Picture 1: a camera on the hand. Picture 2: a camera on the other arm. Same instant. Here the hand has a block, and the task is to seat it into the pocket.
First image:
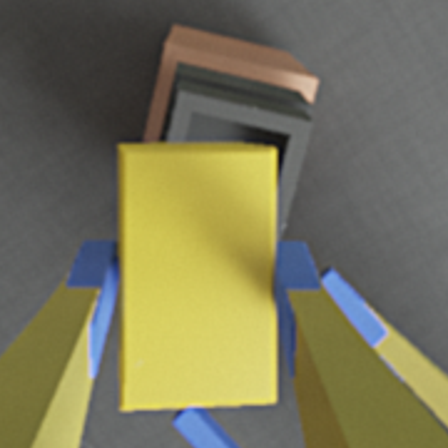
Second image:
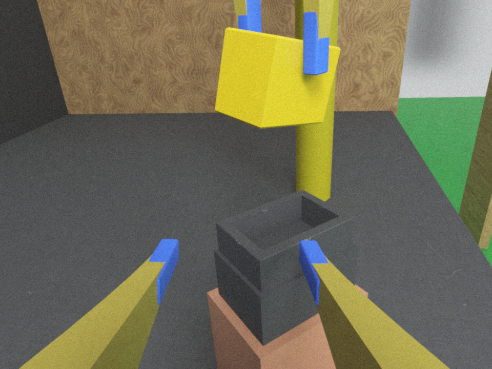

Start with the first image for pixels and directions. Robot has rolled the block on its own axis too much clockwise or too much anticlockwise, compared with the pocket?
anticlockwise

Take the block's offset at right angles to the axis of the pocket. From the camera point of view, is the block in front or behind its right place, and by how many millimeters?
In front, 5 mm

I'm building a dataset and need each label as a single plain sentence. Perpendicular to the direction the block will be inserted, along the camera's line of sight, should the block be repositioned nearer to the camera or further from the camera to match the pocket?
It should be repositioned further from the camera.

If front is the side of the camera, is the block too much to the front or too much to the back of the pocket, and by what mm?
Too much to the front, 5 mm.

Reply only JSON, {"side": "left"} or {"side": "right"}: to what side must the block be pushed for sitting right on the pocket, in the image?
{"side": "right"}

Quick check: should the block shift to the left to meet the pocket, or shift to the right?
It should shift to the right.

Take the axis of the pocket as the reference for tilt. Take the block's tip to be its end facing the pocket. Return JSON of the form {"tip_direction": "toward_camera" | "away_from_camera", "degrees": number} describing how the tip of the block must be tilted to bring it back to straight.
{"tip_direction": "toward_camera", "degrees": 11}

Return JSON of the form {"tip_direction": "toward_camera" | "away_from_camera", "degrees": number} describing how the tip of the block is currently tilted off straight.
{"tip_direction": "away_from_camera", "degrees": 11}

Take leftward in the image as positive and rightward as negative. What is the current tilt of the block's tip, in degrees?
7°

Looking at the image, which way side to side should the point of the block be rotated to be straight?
Right

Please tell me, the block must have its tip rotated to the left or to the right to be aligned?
To the right.
